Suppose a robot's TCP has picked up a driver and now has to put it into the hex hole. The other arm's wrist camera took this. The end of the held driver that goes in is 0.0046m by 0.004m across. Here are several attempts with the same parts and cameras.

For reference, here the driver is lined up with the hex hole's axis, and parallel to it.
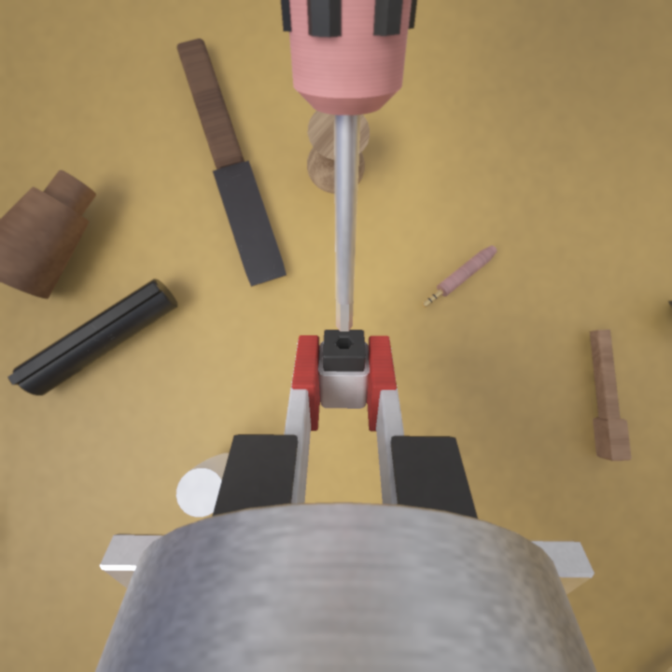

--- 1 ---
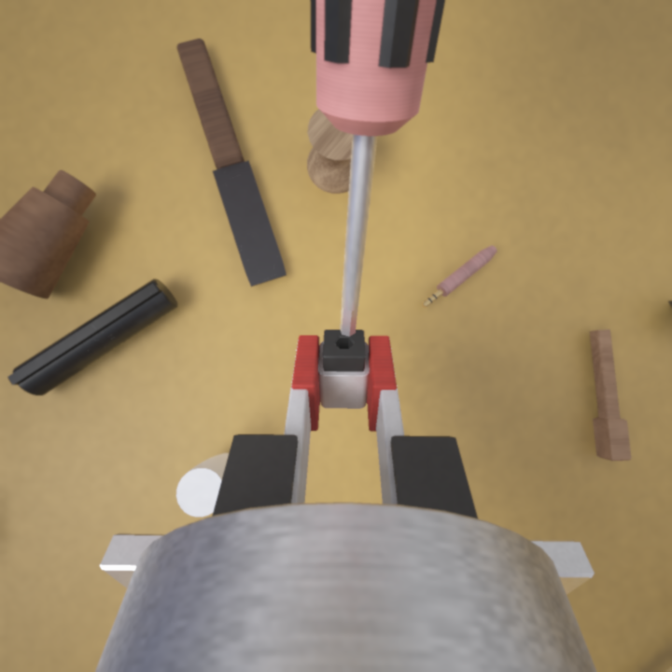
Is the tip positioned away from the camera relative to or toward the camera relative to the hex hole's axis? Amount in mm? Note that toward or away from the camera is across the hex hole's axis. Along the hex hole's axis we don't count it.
away, 2 mm

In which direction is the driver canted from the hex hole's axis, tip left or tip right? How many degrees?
left, 3°

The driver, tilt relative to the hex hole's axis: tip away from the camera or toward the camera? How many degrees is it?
0°

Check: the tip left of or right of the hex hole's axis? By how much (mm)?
right, 1 mm

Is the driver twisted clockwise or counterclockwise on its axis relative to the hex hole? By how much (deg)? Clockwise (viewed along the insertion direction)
clockwise, 19°
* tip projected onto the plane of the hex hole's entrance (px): (347, 338)

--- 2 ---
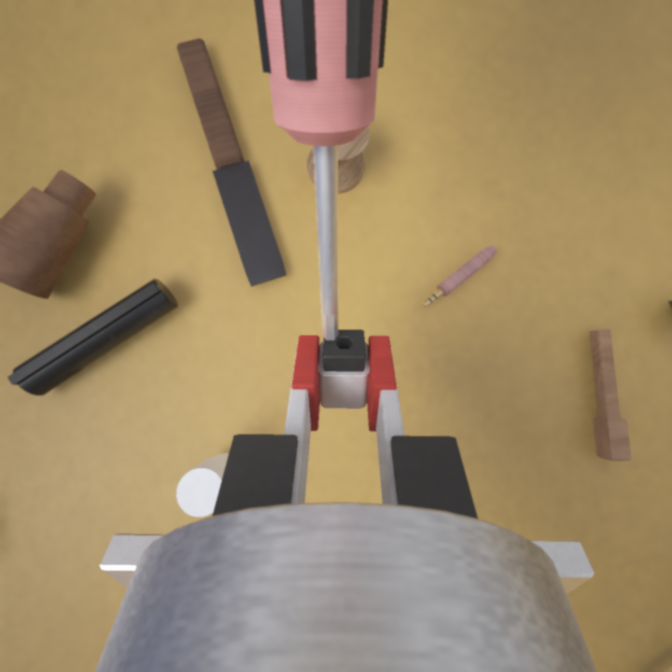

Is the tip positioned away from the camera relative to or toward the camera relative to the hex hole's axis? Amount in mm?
away, 1 mm

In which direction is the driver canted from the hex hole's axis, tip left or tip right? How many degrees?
0°

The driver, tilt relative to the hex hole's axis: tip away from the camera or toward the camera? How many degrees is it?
0°

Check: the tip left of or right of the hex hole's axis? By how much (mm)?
left, 4 mm

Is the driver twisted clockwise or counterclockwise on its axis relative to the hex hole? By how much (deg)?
counterclockwise, 3°
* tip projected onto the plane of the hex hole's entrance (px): (330, 338)

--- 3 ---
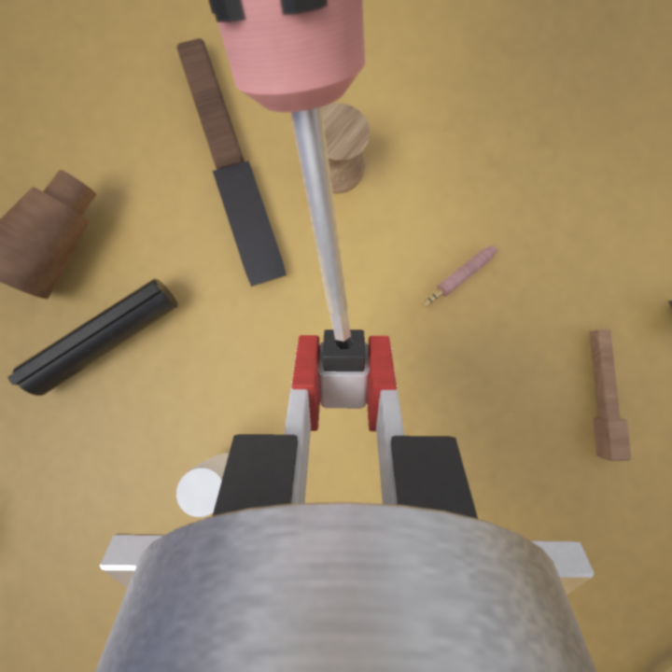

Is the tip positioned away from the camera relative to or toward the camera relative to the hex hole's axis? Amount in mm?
toward, 7 mm

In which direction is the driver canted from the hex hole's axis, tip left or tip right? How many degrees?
right, 6°

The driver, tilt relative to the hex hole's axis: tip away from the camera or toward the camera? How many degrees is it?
away, 4°

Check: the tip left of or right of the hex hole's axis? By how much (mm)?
0 mm

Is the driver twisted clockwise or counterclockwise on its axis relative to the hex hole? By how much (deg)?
clockwise, 20°
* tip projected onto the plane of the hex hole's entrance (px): (342, 361)

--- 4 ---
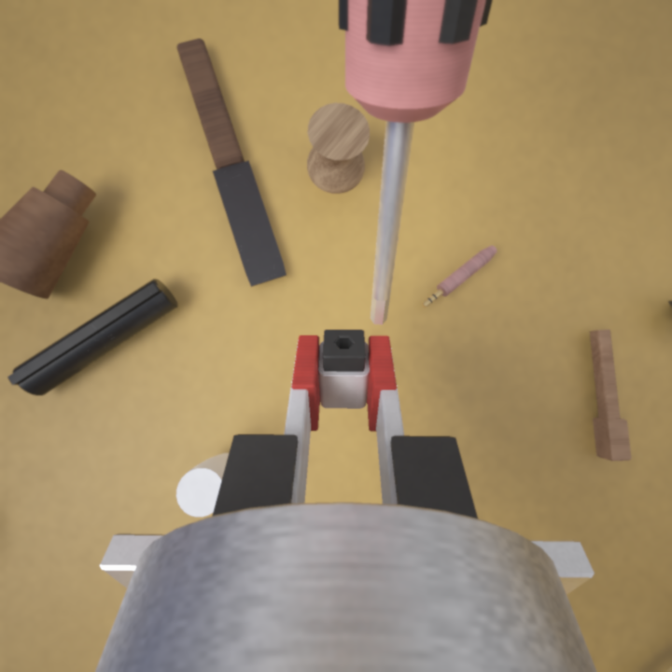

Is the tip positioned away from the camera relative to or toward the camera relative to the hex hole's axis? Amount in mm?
away, 2 mm

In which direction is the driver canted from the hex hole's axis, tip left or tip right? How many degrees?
0°

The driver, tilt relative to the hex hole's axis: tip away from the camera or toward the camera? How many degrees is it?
away, 7°

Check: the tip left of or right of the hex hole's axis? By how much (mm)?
right, 9 mm

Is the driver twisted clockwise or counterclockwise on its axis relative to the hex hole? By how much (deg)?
clockwise, 7°
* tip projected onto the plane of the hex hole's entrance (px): (376, 339)

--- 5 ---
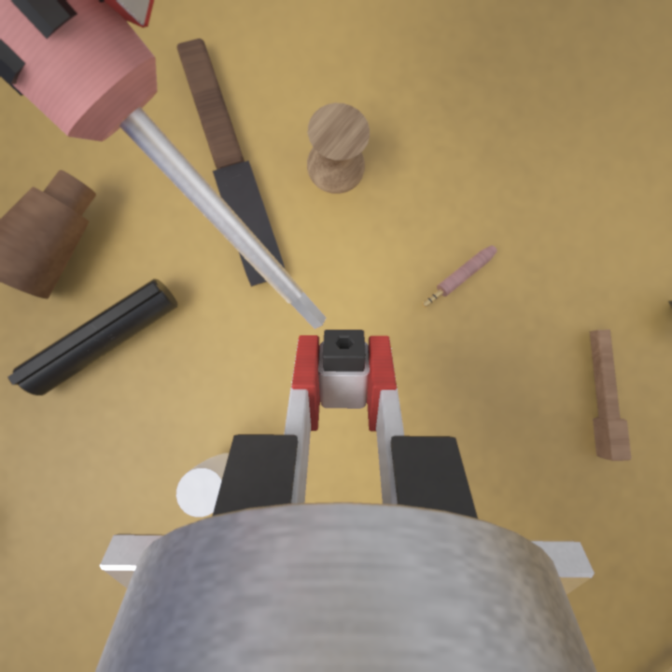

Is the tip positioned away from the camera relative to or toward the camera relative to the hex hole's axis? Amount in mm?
toward, 7 mm

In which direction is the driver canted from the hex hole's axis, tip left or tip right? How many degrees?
right, 32°

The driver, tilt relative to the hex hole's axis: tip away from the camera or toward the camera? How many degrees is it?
toward, 1°

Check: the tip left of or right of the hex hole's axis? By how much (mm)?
left, 7 mm

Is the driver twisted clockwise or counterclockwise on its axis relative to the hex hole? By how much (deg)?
counterclockwise, 2°
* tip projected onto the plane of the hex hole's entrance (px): (321, 360)

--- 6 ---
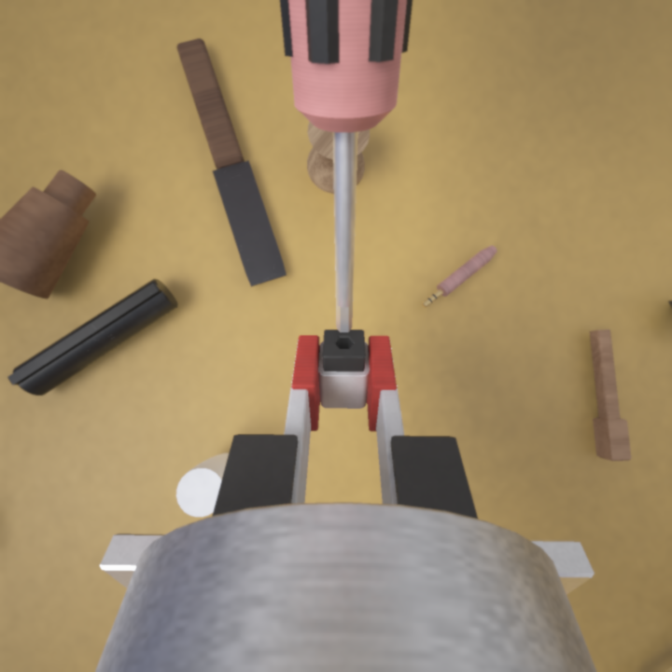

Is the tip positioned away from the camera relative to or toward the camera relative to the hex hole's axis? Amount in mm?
away, 3 mm

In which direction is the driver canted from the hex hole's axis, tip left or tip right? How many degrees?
0°

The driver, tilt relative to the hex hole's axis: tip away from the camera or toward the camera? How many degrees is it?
0°

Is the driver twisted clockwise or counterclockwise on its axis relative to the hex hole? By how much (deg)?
0°
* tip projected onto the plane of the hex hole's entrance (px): (344, 335)

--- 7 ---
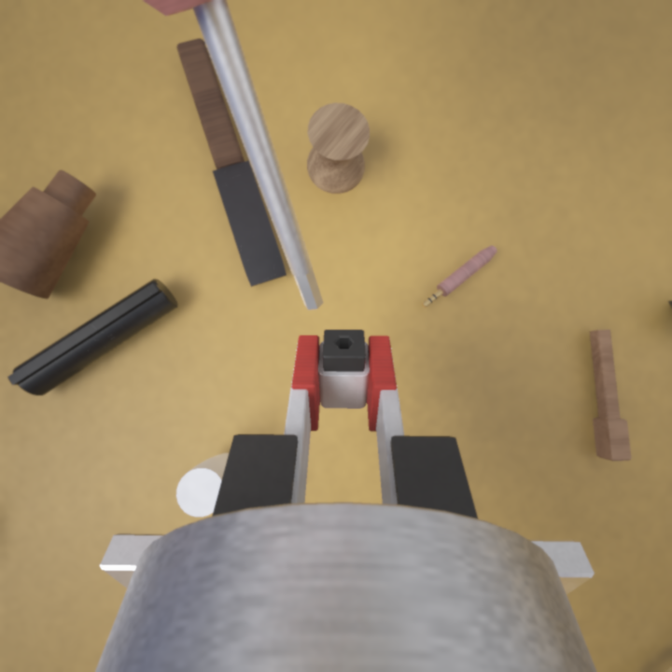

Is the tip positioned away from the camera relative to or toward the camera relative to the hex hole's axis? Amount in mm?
toward, 7 mm

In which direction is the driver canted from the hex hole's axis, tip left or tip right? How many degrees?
right, 12°

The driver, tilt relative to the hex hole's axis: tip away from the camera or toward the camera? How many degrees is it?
toward, 1°

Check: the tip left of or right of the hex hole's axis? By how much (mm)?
left, 7 mm

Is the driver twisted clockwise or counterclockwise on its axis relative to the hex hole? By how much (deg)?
clockwise, 5°
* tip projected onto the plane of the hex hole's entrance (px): (318, 362)
